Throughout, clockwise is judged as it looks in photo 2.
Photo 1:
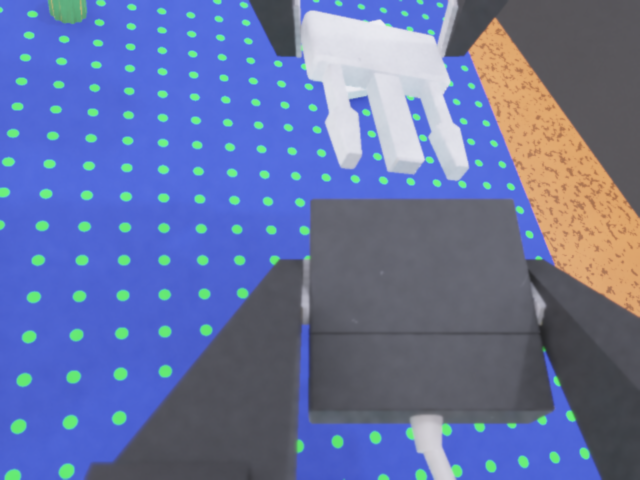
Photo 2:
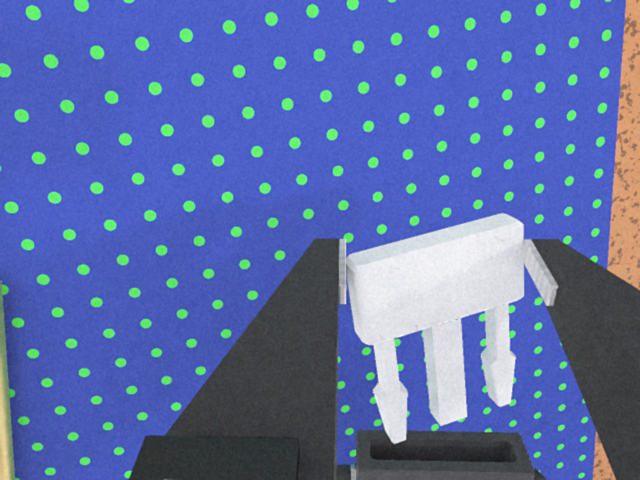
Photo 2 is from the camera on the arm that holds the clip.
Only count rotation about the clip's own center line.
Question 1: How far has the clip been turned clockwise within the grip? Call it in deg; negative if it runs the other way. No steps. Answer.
-19
